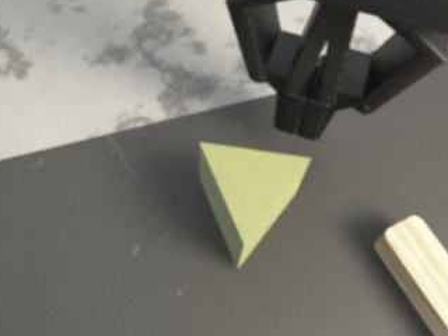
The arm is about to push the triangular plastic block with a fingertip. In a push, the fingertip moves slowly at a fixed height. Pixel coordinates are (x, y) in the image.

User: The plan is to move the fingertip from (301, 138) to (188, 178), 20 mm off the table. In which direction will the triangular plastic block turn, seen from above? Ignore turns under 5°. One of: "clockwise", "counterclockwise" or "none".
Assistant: counterclockwise
